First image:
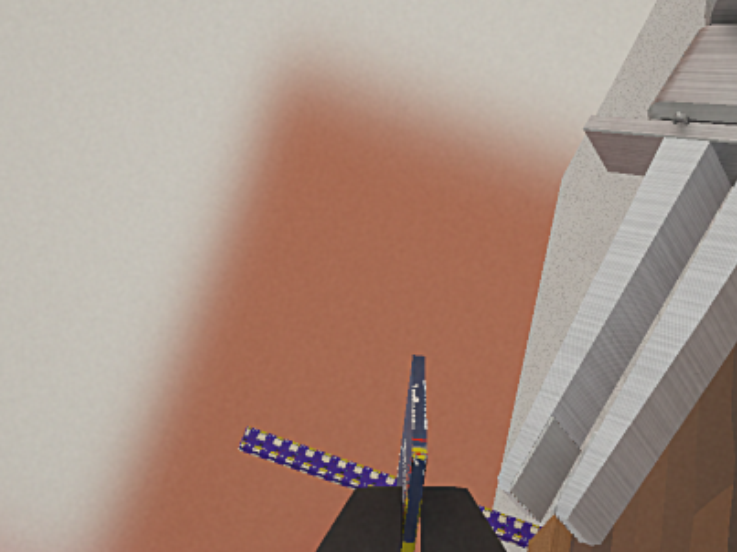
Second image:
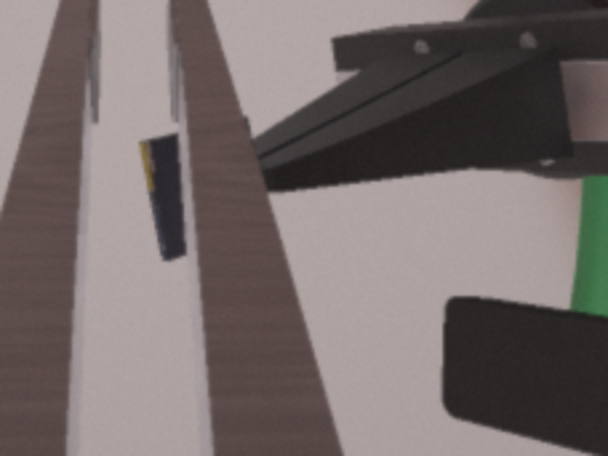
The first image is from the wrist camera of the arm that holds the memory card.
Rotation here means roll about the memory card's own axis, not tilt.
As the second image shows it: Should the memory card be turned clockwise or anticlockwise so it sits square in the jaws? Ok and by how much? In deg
Clockwise, 7°
